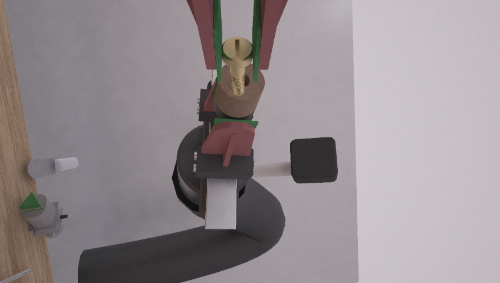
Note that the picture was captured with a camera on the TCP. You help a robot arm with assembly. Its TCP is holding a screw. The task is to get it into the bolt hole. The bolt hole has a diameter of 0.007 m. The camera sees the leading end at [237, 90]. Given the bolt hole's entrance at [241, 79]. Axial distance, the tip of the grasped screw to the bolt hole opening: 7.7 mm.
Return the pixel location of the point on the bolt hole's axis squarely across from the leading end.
[244, 69]

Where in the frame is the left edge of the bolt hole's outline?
[234, 77]

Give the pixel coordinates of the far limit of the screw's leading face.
[239, 84]

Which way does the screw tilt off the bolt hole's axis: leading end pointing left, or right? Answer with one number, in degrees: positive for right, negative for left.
9

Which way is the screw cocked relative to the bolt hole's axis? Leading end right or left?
right

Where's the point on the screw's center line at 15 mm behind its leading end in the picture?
[237, 68]

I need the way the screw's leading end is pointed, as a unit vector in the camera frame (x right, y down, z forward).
[-0.03, 0.42, 0.91]

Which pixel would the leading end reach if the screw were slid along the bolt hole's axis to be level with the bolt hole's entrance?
[234, 99]

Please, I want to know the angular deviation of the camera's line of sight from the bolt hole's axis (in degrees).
37

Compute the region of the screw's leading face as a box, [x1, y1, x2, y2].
[230, 84, 244, 96]

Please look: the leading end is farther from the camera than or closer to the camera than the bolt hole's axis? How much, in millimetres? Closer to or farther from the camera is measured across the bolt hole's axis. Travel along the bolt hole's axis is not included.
11.8 mm closer

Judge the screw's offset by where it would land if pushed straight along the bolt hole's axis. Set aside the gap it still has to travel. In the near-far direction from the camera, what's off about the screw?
It's too near the camera.

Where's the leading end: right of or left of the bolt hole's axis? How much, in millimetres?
0.6 mm left
